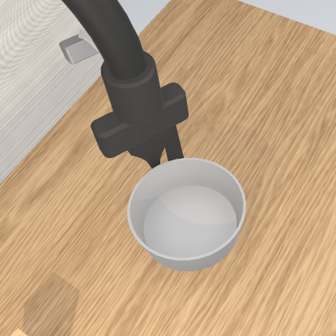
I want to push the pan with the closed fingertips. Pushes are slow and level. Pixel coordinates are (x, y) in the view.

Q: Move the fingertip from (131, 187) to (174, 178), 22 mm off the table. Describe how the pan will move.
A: It slides, and turns clockwise by about 25° (seen from above).
